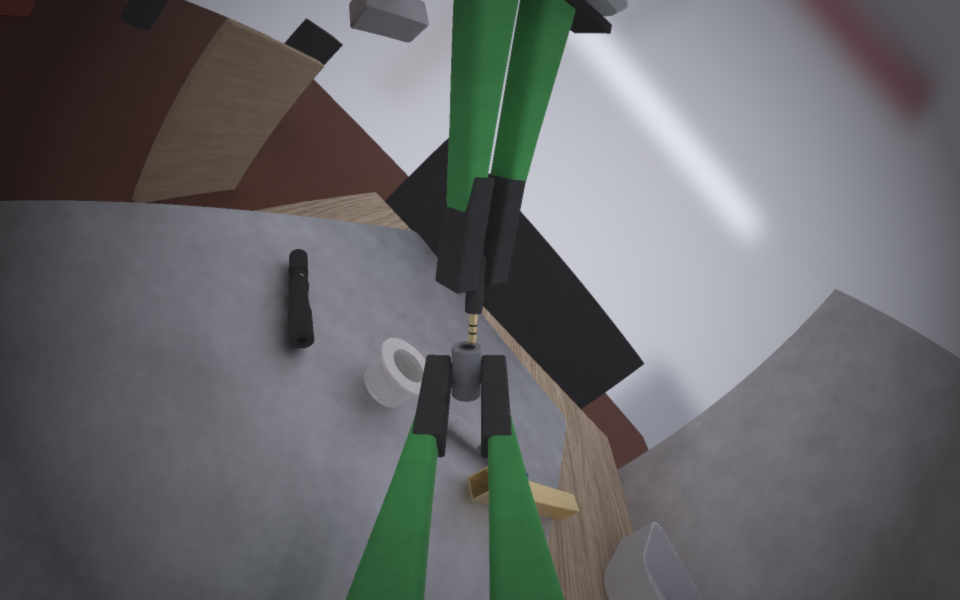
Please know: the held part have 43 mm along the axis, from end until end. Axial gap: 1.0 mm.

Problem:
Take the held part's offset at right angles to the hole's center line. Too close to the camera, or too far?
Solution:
Too far.
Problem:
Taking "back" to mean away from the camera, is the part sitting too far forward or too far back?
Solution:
too far back
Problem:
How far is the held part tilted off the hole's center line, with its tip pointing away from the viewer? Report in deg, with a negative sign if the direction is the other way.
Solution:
-2
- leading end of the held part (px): (472, 342)
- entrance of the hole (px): (466, 346)
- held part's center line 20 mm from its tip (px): (474, 298)
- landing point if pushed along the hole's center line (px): (472, 344)
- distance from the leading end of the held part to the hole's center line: 3.3 mm
